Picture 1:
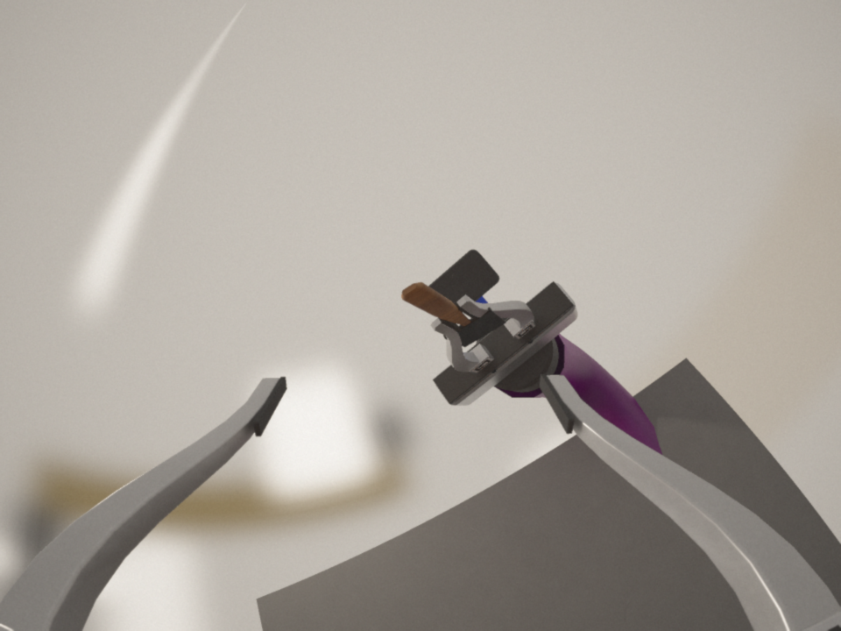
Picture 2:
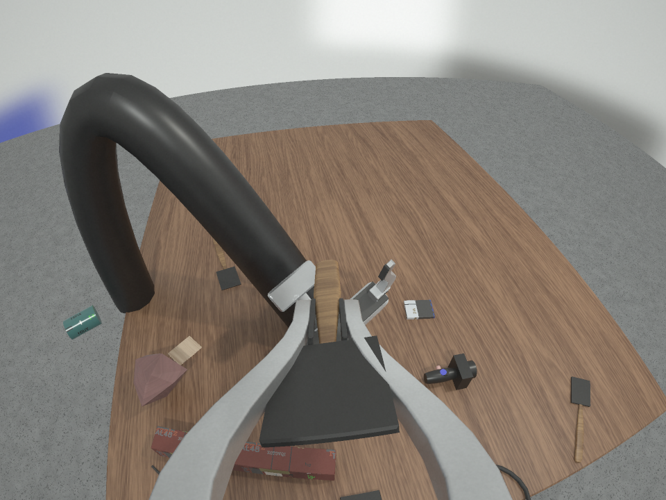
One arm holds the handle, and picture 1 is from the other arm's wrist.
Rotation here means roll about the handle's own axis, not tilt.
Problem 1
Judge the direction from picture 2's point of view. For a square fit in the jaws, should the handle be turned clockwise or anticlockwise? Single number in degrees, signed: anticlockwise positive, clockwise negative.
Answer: -8

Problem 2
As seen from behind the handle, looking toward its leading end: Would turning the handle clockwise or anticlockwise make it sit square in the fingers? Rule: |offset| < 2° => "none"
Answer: clockwise

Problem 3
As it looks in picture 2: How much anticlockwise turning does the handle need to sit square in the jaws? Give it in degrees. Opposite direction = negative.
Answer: -8
